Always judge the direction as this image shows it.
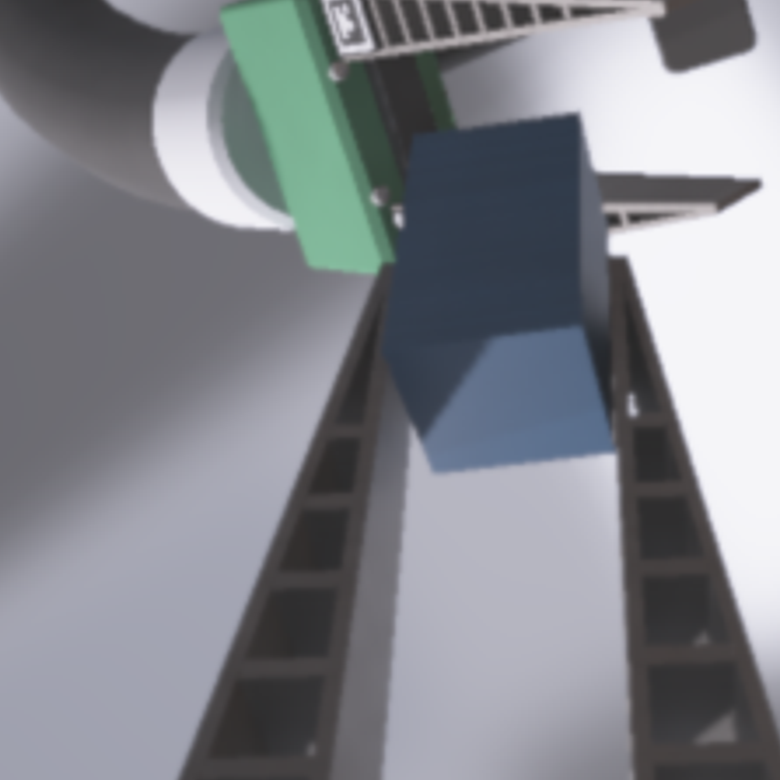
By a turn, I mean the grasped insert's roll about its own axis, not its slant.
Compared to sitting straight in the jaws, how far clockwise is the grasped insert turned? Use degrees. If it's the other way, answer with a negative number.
-8
